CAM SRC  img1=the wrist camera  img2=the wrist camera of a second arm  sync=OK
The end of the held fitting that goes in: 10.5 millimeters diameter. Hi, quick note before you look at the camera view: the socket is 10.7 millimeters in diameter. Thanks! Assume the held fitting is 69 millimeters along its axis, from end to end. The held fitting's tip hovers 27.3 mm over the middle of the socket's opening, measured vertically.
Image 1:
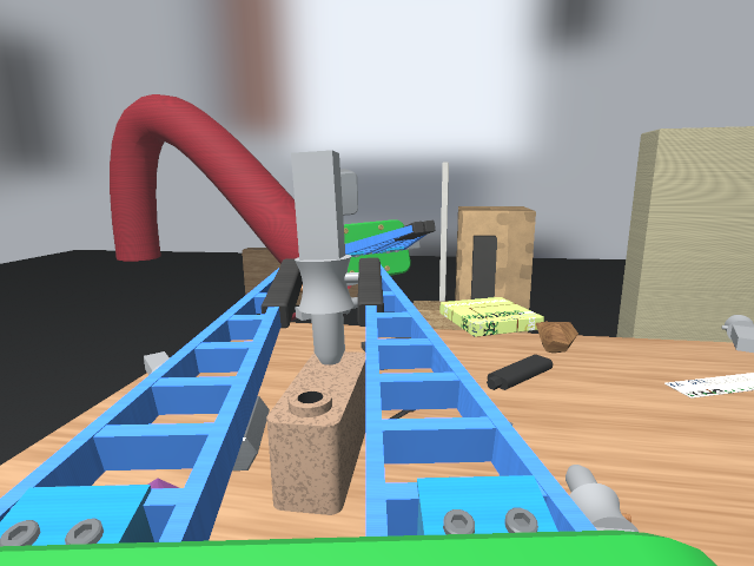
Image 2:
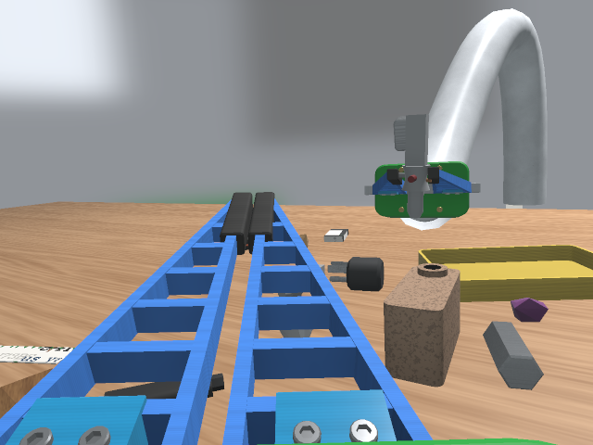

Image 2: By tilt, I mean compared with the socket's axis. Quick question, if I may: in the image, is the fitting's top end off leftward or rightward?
It is off 2.0° rightward.

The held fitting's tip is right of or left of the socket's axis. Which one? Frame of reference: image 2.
left

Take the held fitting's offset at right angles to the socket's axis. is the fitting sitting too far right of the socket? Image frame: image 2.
no

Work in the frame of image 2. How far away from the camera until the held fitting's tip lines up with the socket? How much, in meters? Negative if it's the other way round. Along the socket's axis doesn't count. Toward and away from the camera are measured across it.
-0.0277

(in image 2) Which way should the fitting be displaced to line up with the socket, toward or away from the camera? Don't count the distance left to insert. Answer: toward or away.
toward

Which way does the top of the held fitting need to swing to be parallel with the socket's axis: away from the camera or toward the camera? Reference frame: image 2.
away

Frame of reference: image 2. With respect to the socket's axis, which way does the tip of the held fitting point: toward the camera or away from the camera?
away
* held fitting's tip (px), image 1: [330, 361]
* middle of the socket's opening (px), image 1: [310, 397]
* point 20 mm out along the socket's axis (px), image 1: [308, 351]
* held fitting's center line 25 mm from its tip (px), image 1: [325, 289]
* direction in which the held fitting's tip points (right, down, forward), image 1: [0.05, 0.98, 0.19]
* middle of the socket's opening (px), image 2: [432, 267]
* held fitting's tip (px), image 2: [415, 217]
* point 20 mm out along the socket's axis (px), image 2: [432, 235]
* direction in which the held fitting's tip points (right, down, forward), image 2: [0.04, 0.98, 0.19]
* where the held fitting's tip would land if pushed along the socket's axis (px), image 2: [415, 255]
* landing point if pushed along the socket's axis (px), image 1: [333, 433]

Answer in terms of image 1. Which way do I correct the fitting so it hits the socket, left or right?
left

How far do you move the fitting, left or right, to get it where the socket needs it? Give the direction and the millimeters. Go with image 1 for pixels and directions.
8.1 mm left
